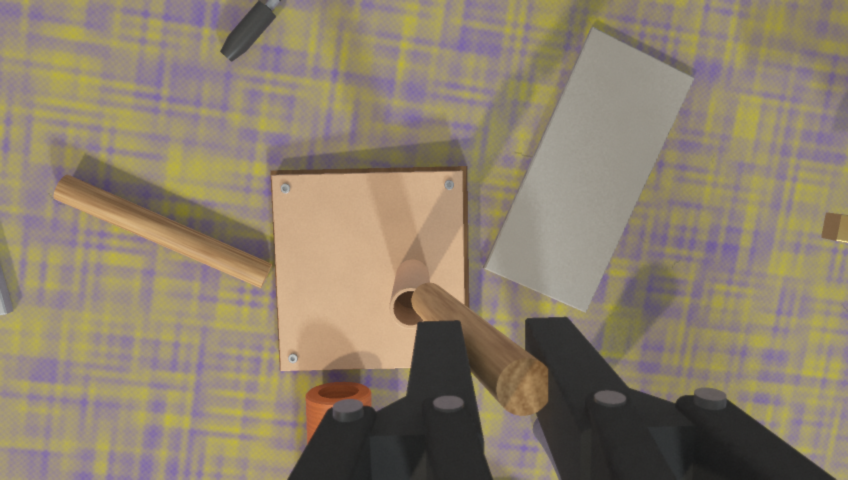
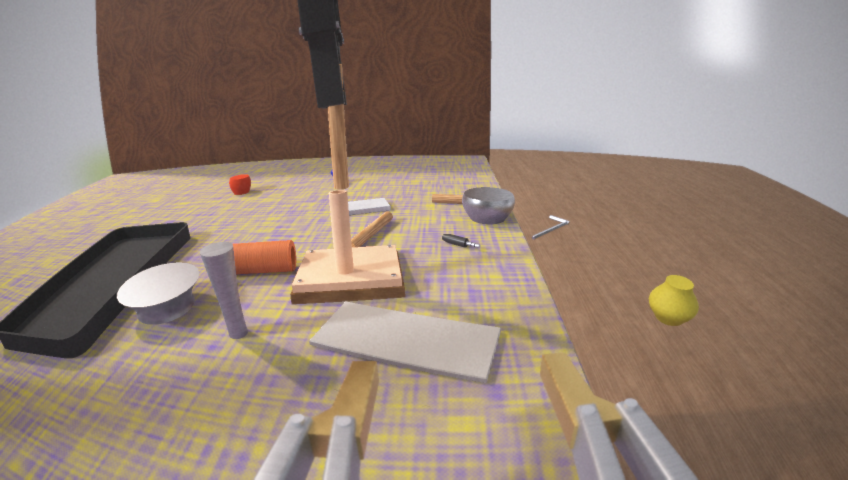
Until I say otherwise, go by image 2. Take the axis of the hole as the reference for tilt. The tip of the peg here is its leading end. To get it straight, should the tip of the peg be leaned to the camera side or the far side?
Lean it 11° to the camera side.

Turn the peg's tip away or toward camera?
toward

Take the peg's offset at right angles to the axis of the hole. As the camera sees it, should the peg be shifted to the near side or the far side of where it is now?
the far side

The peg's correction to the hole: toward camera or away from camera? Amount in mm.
Away from camera, 6.0 mm.

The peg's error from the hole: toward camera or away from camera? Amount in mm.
Toward camera, 6.0 mm.

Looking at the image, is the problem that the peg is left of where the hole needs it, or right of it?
It's right of it.

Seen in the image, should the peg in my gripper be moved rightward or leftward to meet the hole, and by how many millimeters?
Leftward, 2.9 mm

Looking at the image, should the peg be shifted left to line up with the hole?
Yes
